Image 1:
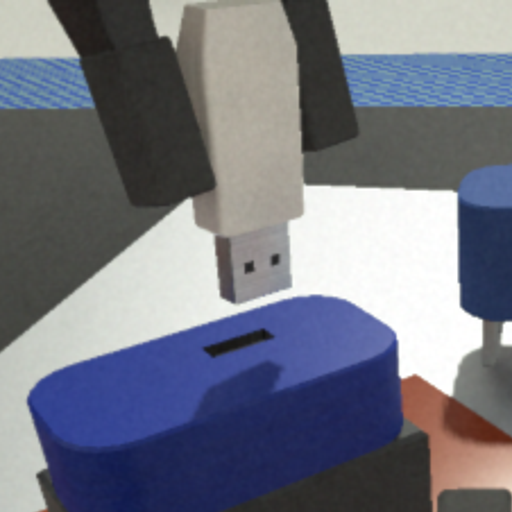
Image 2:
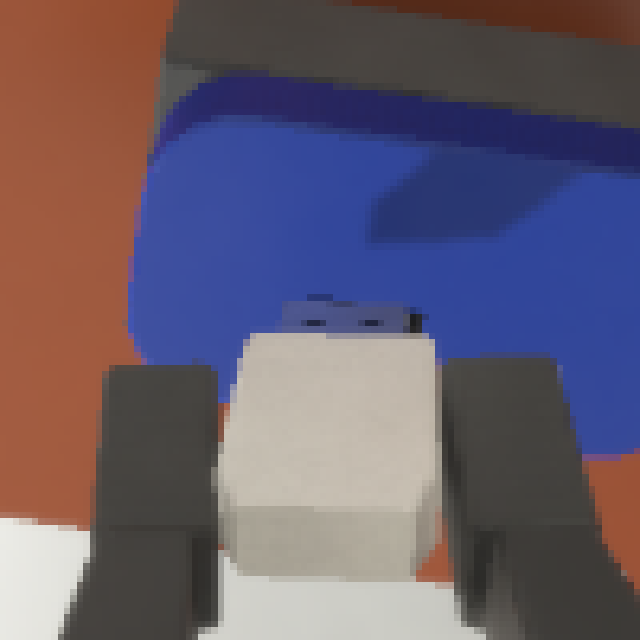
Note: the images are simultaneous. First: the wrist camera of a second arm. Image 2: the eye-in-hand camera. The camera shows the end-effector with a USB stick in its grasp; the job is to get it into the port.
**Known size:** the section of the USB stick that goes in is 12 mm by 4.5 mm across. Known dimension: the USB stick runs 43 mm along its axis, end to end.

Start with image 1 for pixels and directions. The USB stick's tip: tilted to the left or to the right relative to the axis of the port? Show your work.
Tip at [256, 292]
30 mm back along its center line: [241, 102]
If it were straight, that would be at [228, 104]
The difference has a component of 13.2 px to the right
At about 6.71 px/mm, that's 13.2 / 6.71 = 2.0 mm
Its tail end leans asin(2.0 / 30) = 4° that way, so its tip points to the left
Final answer: Left

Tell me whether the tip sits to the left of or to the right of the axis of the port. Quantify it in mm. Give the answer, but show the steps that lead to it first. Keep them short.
Tip at [256, 292], port at [238, 342]
Gap along the axis ≈ 9.8 mm
Pushed straight in, it lands at [264, 345]
Its miss has a component of 25.0 px to the right
Scale that way ≈ 5.79 px/mm
Offset = 25.0 / 5.79 = 4.3 mm
Final answer: Right, 4.3 mm

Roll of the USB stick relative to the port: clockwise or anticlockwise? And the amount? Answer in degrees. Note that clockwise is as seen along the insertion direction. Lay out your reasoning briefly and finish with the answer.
Across its tip, its midline runs from [227, 302] to [285, 284]
Matched to the port, that would run from [224, 300] to [288, 285]
So it's rolled about 10° anticlockwise
Final answer: Anticlockwise, 10 degrees

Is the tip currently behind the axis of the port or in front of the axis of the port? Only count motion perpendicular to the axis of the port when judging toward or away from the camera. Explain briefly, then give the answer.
Image 1: tip at [256, 292], port at [238, 342]
Image 2: tip at [344, 323], port at [362, 325]
Let g be the gap along the axis, d the offset away from image 1's camera, and s the offset to the right in image 1
s ≈ 4.3 mm
In image 1 it looks 7.7 mm out along the axis: 0.9 g + 0.43 d - 0.01 s = 7.7
In image 2 it looks -1.8 mm across the axis (right is positive): -0.64 d - 0.77 s = -1.8
Solving: g = 9.7 mm, d = -2.4 mm
Final answer: In front

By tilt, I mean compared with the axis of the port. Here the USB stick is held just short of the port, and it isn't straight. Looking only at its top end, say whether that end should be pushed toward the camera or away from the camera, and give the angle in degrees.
Toward the camera, 2°
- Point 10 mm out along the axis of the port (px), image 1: [229, 289]
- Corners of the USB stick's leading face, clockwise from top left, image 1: [219, 298], [276, 280], [293, 287], [235, 306]
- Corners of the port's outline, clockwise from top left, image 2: [308, 295], [425, 313], [416, 354], [300, 337]
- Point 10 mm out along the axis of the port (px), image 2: [367, 364]
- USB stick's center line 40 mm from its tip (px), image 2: [325, 521]
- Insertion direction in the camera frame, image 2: [0.09, -0.46, 0.88]
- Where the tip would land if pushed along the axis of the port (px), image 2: [341, 286]
